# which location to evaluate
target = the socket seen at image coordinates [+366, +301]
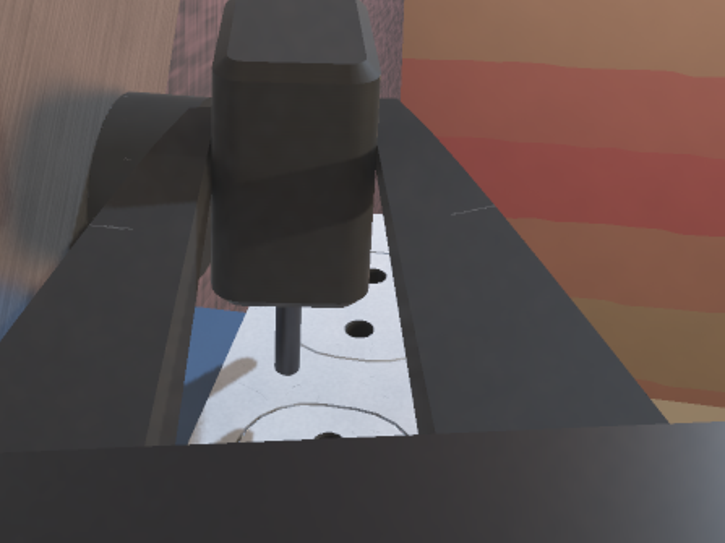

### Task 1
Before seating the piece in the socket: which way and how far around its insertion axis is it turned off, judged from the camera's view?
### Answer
counterclockwise 12°
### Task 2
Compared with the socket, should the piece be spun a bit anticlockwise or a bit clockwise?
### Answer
clockwise
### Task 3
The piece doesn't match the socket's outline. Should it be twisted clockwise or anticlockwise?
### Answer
clockwise
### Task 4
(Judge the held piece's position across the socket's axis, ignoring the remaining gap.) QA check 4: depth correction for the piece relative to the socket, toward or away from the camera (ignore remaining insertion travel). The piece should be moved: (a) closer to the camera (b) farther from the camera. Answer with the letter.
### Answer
b
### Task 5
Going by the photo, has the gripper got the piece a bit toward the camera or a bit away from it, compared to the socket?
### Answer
A bit toward the camera, 22.0 mm.
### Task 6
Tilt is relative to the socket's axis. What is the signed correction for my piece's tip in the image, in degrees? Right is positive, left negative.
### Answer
2°
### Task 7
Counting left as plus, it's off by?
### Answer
15.3 mm
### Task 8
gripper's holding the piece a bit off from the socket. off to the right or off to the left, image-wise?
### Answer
to the left
